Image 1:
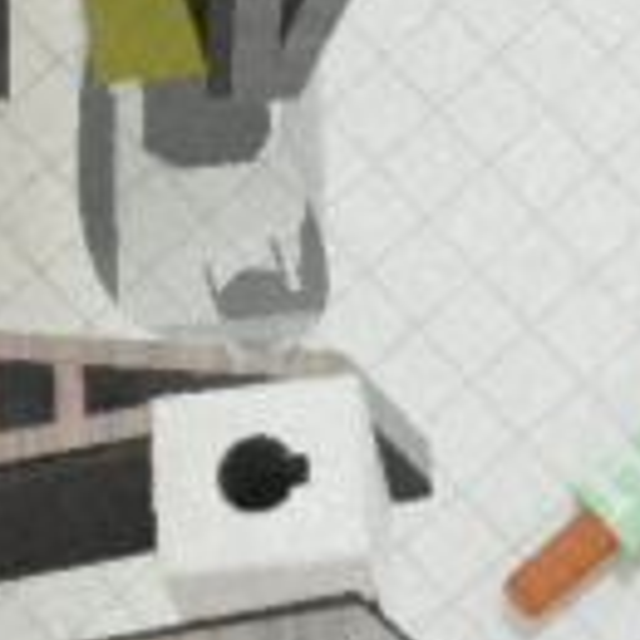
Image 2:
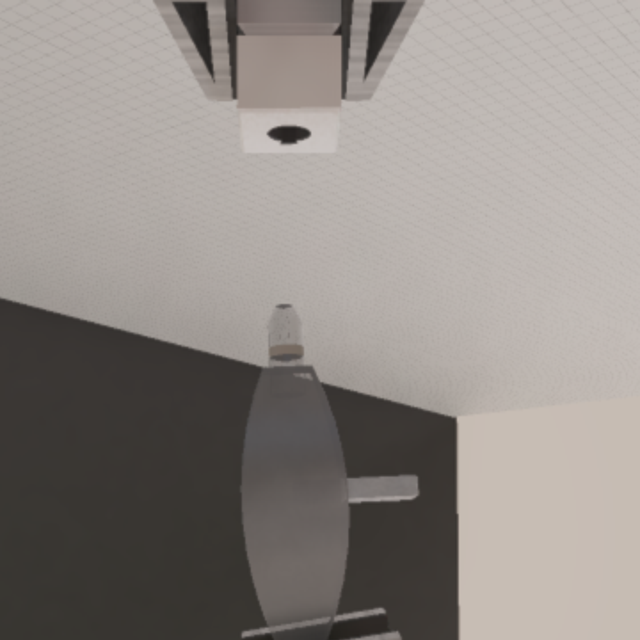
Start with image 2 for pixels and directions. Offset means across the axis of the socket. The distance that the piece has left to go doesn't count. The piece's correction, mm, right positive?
0.6 mm

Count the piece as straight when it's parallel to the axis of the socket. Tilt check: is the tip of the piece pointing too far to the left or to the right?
left

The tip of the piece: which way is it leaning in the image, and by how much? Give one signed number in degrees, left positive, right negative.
3°

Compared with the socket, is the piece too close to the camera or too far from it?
Too far

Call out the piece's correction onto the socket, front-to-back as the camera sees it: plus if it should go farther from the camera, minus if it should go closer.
-3.4 mm

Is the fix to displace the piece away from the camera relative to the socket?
No
